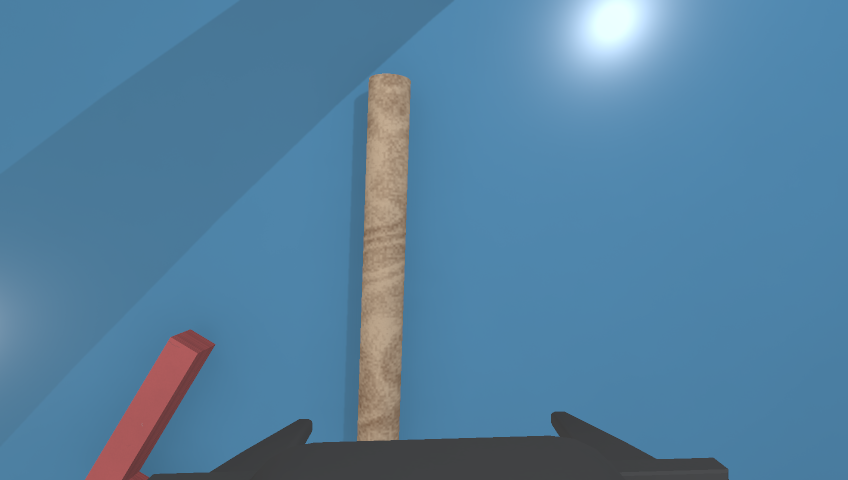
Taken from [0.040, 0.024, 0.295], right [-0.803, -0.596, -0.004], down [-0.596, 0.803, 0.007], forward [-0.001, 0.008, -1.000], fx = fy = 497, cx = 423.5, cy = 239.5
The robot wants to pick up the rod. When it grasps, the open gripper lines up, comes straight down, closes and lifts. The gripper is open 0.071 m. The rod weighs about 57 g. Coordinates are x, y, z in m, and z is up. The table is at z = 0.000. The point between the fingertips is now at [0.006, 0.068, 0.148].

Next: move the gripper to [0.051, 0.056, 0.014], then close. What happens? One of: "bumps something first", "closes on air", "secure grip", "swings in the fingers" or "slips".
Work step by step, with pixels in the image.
Open fingertips: [314, 271] and [439, 267]
Their height above the table: 0.014 m
Way in: clear.
The fingers overlap it by 0.010 m from their tips.
Width at the pads: 0.023 m
Once gripped, the pads press on it about 15° from head-on.
Weight: about 57 g
Center of mass: [383, 269], 0.001 m horizontally from the middle of where it's gripped
The pads can hold that.
Answer: secure grip
